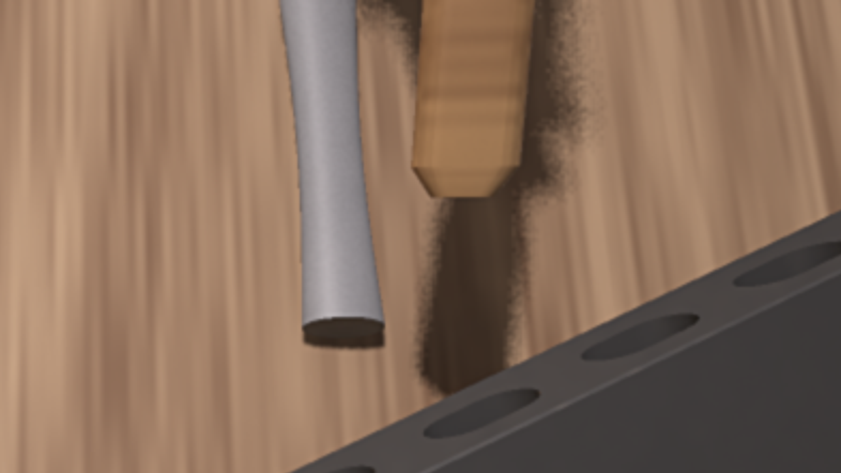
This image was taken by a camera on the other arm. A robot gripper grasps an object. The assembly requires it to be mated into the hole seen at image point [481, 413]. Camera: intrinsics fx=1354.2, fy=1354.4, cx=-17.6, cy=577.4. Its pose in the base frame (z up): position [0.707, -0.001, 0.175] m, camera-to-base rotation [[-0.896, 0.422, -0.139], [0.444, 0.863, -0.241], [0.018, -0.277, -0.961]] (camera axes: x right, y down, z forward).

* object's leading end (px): [462, 197]
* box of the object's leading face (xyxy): [430, 197, 494, 197]
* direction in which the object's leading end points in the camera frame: [0.01, 0.96, 0.26]
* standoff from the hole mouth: 28.0 mm
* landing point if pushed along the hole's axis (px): [515, 385]
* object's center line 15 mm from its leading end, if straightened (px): [432, 89]
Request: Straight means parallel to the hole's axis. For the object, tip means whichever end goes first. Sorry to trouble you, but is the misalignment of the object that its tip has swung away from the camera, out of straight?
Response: No
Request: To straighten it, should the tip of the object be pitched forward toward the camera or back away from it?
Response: The tip should be pitched back away from the camera.
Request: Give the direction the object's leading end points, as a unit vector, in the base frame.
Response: [0.36, 0.77, -0.52]
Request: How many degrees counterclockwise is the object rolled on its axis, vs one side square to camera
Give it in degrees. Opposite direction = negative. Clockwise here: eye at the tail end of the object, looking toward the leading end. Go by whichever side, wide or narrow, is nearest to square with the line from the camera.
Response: +3
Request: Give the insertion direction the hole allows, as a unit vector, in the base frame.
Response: [0.00, 0.86, -0.51]
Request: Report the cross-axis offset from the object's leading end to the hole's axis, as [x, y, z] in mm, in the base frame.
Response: [8.9, 2.3, 3.9]
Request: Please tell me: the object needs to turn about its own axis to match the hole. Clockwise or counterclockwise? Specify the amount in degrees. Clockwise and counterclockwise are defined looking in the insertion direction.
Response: 31° counterclockwise
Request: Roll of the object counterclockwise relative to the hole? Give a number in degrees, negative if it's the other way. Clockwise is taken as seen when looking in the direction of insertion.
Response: -31
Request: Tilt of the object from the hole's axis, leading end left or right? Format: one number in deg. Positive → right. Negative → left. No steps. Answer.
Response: -20
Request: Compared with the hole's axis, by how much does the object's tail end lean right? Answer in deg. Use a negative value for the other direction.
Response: +20
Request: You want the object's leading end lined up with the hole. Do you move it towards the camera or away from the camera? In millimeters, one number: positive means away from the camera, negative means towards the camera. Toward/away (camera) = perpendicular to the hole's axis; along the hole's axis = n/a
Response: -8.5
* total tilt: 22°
